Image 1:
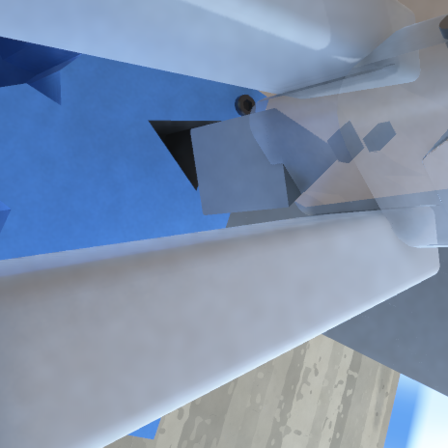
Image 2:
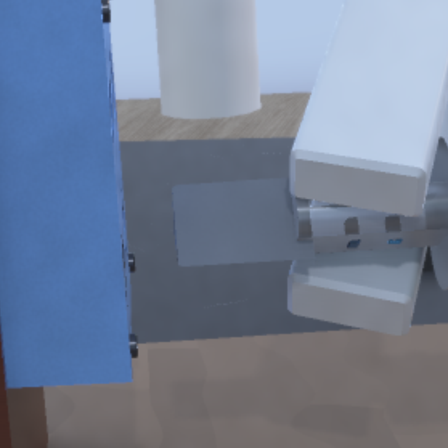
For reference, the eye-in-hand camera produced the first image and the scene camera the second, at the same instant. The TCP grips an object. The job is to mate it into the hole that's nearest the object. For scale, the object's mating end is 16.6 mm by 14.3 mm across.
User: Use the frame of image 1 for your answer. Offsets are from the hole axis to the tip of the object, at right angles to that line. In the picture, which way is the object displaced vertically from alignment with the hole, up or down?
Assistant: Down
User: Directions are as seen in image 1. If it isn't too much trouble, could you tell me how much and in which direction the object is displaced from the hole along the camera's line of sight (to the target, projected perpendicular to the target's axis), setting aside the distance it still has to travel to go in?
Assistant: 2.4 mm toward the camera
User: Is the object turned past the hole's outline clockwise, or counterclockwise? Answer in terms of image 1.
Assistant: clockwise
